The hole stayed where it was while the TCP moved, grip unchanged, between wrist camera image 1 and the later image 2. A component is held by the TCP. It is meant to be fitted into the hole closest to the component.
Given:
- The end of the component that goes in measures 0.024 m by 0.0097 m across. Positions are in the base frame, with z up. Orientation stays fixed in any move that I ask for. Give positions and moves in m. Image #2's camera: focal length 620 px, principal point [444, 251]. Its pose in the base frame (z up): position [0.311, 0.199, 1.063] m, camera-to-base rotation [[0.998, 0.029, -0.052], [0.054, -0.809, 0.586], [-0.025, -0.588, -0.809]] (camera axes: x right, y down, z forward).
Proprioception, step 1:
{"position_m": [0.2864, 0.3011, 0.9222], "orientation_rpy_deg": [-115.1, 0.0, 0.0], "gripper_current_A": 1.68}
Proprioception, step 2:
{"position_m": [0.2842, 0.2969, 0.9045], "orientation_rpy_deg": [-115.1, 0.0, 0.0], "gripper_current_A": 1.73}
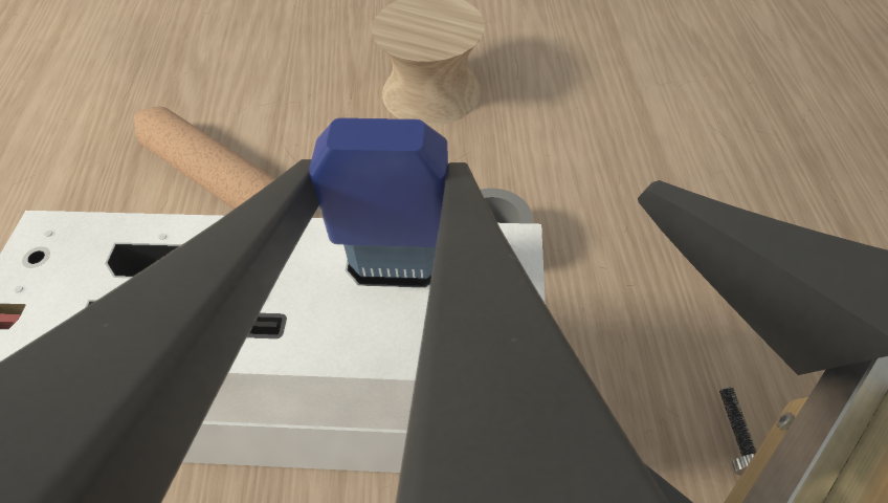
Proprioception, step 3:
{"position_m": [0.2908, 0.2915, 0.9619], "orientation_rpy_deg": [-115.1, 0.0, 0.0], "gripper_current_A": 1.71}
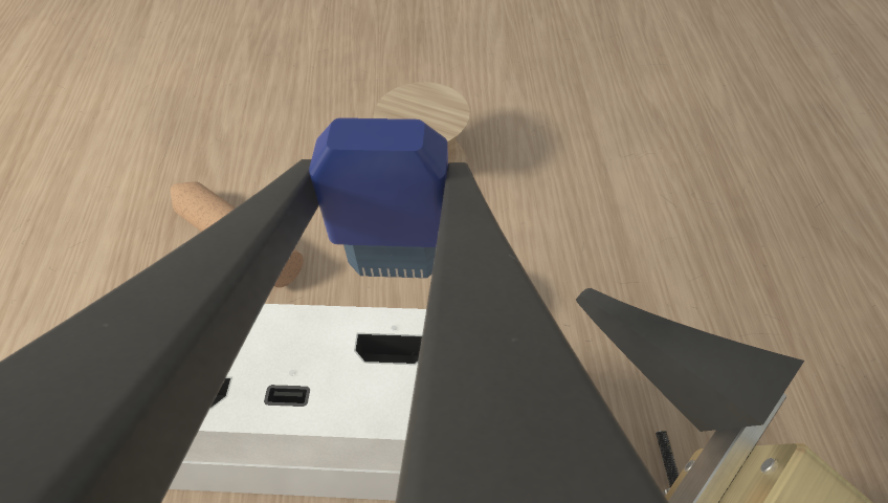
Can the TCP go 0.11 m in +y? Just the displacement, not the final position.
[0.0000, 0.1100, 0.0000]

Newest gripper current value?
1.71 A
